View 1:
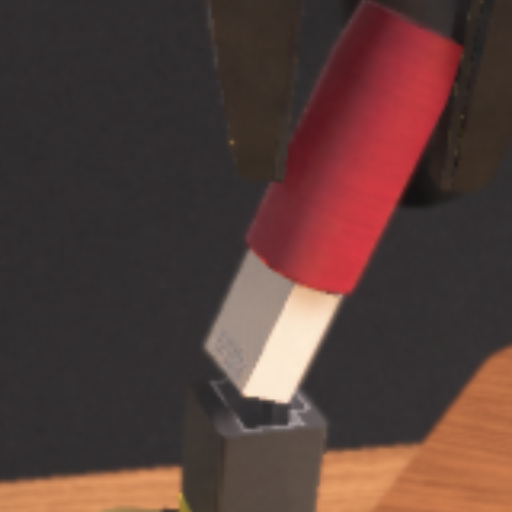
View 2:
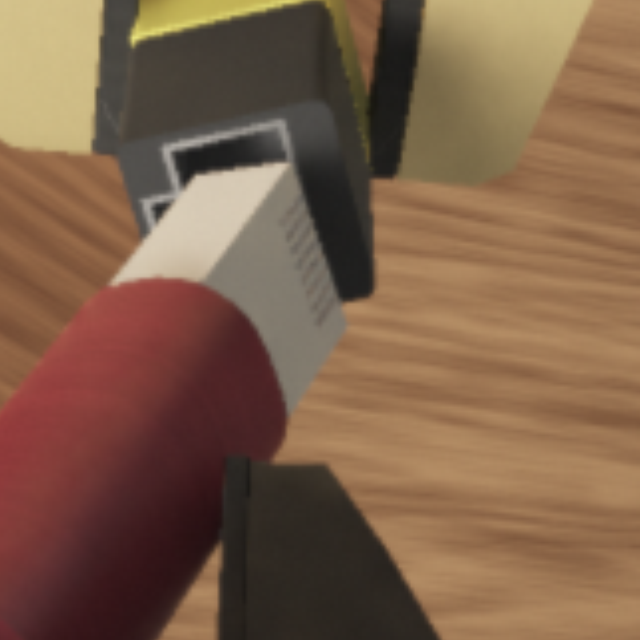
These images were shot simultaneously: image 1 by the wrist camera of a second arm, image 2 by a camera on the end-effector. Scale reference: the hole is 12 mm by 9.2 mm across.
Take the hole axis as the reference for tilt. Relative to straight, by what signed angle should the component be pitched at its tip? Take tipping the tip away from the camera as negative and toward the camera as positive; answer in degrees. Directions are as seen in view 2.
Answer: -4°
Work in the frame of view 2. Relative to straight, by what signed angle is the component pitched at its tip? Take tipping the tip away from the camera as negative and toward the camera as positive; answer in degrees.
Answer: +4°
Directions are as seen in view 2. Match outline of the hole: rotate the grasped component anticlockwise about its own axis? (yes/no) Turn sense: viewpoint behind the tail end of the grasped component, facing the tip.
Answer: no
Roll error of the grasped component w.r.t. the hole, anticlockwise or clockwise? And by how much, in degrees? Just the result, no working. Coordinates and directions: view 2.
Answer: anticlockwise, 5°
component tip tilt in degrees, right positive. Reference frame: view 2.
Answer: 20
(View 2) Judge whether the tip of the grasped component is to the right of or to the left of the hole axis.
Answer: right
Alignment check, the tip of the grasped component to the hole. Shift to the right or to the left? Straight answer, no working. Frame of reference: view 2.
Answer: left
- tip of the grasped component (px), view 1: (244, 375)
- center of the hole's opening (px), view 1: (255, 402)
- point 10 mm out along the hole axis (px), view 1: (263, 329)
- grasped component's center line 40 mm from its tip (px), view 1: (392, 67)
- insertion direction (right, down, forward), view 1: [-0.07, 0.88, 0.47]
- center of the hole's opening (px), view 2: (247, 222)
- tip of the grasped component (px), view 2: (273, 249)
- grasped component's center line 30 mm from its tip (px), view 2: (80, 521)
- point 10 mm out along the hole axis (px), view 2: (244, 298)
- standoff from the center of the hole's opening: 3.7 mm
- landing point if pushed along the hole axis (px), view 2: (274, 221)
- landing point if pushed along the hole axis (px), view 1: (242, 402)
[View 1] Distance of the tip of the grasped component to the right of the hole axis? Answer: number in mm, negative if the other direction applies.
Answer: -1.7
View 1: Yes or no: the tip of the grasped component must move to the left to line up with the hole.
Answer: no
